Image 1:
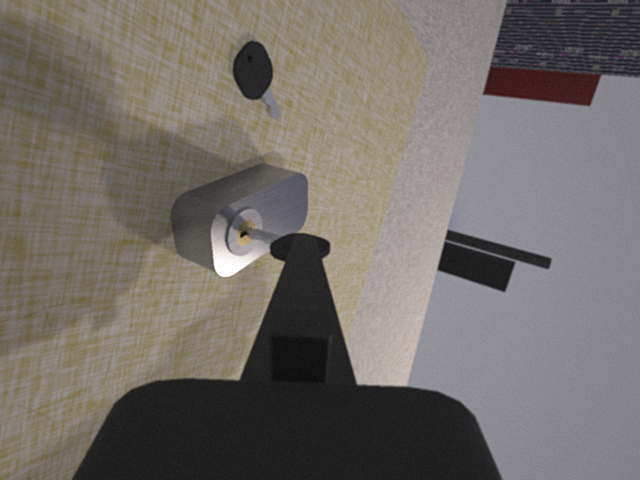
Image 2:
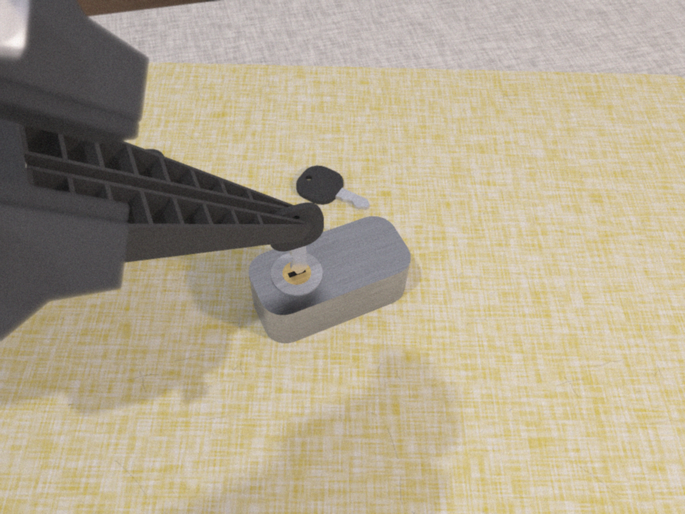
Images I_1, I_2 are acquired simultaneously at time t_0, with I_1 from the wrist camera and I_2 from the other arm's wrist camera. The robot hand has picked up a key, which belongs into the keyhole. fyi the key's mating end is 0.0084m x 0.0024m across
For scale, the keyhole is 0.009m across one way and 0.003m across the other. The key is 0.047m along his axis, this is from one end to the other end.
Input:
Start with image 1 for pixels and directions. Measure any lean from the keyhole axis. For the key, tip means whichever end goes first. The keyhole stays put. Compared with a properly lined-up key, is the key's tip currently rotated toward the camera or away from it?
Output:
The tip is rotated 1.6° away from the camera.

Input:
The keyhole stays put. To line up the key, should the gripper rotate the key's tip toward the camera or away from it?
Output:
Rotate the tip 1.6° toward the camera.

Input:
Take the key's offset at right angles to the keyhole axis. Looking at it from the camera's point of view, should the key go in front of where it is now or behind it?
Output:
front

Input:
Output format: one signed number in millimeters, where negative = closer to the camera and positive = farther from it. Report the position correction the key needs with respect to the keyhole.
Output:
-0.8

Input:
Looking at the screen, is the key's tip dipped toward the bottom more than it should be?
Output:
Yes

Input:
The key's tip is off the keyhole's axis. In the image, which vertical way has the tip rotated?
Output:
Down

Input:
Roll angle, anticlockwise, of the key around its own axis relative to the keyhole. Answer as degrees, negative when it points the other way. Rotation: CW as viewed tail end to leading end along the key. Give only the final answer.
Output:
-3.2
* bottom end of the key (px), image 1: (247, 232)
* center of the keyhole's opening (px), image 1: (246, 232)
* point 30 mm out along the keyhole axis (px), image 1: (292, 249)
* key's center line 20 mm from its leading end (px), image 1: (277, 241)
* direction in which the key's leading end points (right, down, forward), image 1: [-0.84, -0.25, 0.49]
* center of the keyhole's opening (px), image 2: (296, 272)
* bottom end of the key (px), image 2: (298, 271)
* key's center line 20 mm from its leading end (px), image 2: (296, 246)
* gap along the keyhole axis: 0.2 mm
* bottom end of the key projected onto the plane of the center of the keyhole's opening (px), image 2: (298, 271)
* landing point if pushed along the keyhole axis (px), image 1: (247, 231)
